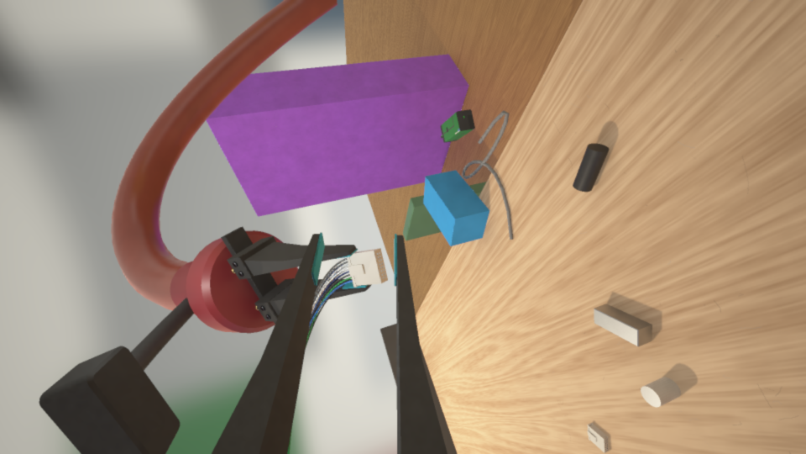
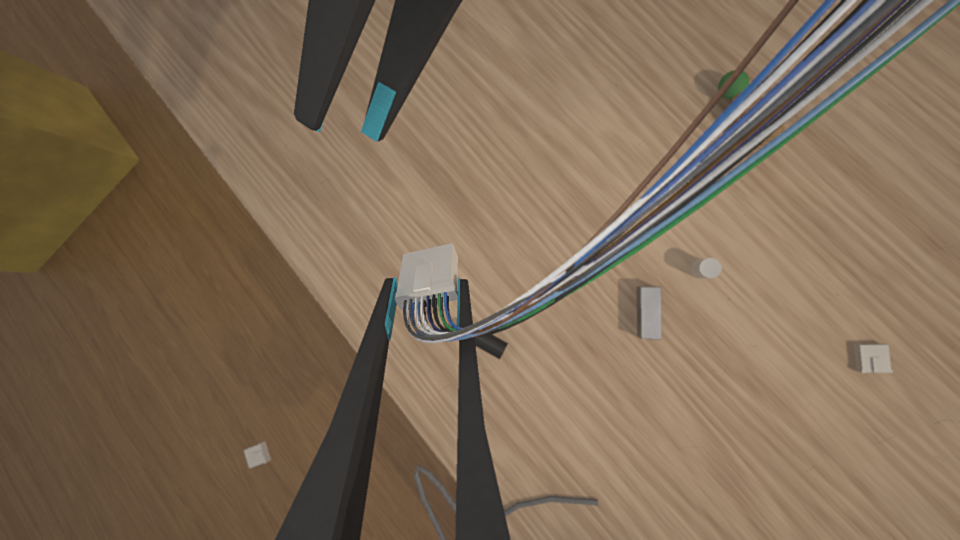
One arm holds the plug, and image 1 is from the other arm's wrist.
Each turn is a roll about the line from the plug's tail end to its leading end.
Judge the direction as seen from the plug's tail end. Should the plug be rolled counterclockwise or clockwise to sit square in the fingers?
clockwise

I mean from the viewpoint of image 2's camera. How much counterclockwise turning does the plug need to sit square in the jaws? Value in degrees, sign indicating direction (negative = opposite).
-18

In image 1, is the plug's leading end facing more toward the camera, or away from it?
toward
